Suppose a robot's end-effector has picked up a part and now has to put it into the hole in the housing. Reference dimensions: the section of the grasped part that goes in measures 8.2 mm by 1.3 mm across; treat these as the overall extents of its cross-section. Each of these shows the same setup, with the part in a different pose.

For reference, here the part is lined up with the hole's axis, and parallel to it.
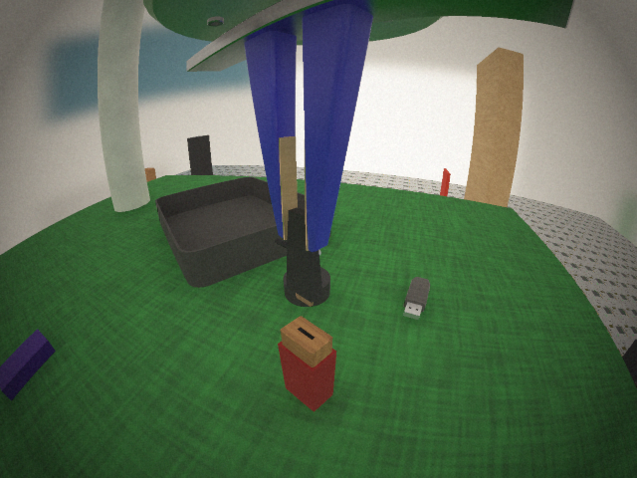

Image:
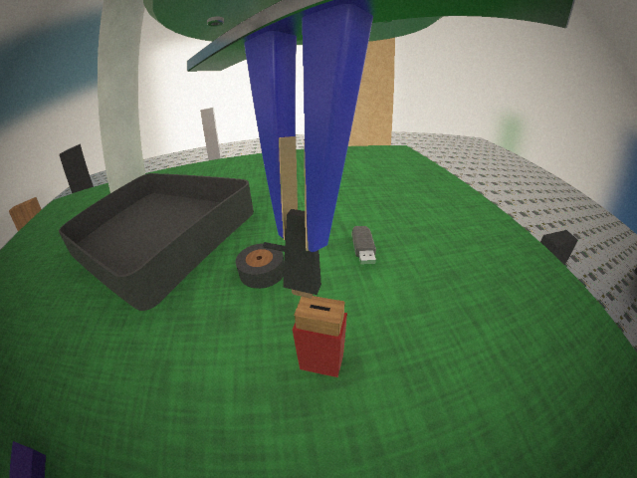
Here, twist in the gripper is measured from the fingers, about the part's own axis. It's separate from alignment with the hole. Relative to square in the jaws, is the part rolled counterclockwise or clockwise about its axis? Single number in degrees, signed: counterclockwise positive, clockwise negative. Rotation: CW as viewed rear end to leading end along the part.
27

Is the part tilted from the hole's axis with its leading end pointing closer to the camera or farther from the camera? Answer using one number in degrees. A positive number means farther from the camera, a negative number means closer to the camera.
-1

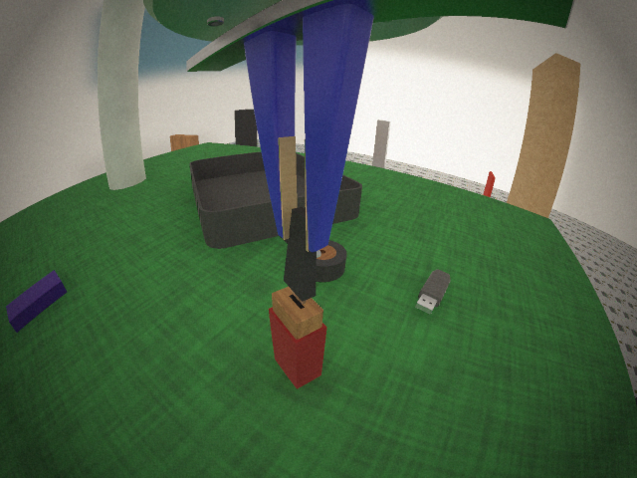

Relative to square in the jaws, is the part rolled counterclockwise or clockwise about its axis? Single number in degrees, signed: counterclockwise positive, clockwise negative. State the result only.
-11

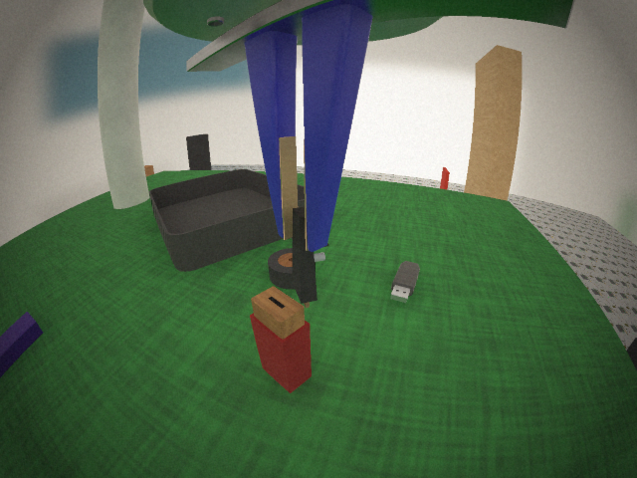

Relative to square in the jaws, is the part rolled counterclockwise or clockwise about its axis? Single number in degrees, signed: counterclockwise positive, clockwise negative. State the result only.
-29

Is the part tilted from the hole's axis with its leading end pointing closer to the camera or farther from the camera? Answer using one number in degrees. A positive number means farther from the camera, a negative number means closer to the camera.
0

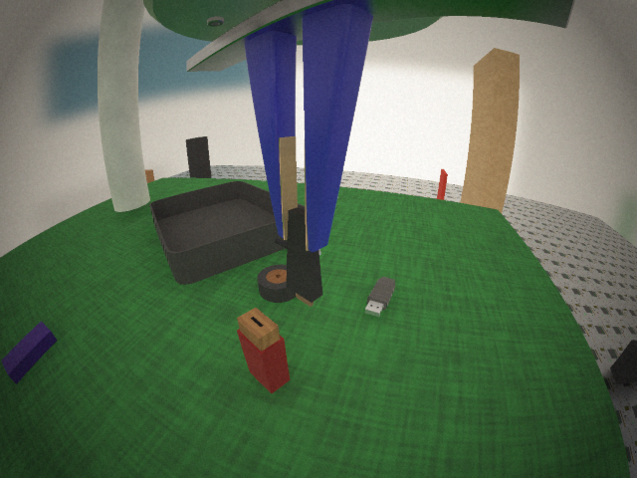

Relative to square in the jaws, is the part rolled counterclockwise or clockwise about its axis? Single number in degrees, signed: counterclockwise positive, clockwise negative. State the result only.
0

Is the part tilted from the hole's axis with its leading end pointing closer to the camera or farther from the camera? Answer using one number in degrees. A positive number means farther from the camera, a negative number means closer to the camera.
0
